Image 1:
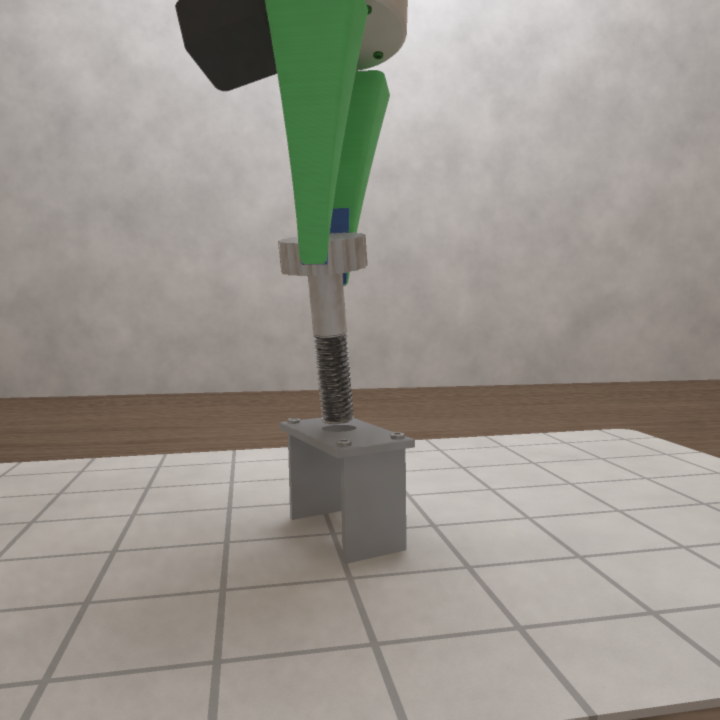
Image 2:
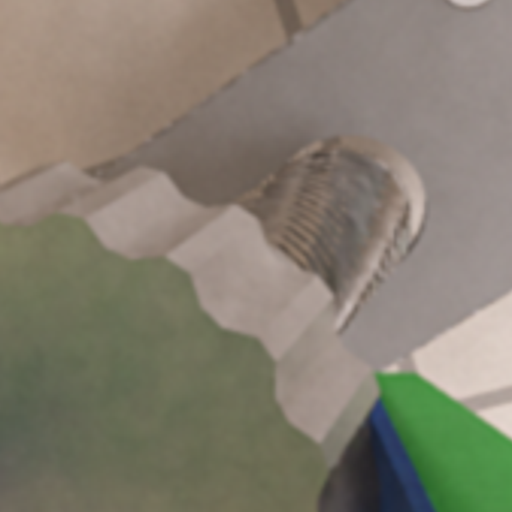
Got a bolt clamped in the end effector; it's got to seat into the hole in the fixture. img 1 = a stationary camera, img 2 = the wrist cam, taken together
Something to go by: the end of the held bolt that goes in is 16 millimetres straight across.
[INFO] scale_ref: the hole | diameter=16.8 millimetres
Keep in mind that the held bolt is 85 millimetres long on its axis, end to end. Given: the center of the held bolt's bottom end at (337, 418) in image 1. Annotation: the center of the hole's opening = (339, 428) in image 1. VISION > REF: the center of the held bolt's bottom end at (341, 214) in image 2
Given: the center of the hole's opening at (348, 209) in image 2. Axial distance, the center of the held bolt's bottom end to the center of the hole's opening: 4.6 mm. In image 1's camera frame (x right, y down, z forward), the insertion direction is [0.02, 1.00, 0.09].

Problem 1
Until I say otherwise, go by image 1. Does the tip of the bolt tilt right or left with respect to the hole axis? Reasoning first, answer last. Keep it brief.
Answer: Tip at (337, 418)
50 mm back along its center line: (328, 316)
If it were straight, that would be at (335, 313)
The difference has a component of 6.9 px left
At about 2.17 px/mm, that's 6.9 / 2.17 = 3.2 mm
Its tail end leans asin(3.2 / 50) = 4° that way, so its tip points right
Final answer: right
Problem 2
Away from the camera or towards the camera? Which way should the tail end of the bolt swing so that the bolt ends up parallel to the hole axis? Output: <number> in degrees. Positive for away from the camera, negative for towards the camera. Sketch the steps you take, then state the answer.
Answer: If it were straight, the bolt would be seen about 79° from end-on
It's seen about 68° from end-on
Its tail end leans 79 - 68 = 11° towards the camera, so its tip points away from the camera
Final answer: 11
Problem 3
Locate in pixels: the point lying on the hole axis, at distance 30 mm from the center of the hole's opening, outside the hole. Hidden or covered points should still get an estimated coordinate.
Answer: (337, 365)
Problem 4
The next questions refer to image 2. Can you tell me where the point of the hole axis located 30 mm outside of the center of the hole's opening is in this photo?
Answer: (342, 287)
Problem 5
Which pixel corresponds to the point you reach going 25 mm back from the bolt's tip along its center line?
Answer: (282, 271)
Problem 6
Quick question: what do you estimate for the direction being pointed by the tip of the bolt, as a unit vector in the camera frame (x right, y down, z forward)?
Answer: [0.38, -0.23, 0.90]
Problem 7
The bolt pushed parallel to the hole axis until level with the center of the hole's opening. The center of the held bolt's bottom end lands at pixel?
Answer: (342, 204)
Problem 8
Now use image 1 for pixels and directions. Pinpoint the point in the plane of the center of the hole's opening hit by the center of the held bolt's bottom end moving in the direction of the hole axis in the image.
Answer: (337, 428)
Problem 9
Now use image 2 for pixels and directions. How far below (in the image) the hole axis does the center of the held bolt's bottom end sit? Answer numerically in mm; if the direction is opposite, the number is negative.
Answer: -0.5
